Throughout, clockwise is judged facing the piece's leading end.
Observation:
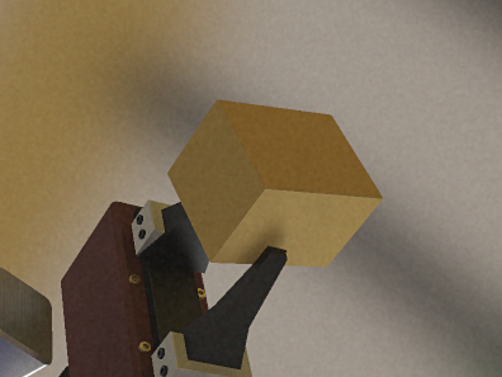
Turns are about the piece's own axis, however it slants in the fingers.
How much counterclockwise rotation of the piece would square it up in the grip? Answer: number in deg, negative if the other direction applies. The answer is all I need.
-13.4
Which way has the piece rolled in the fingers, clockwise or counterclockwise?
counterclockwise
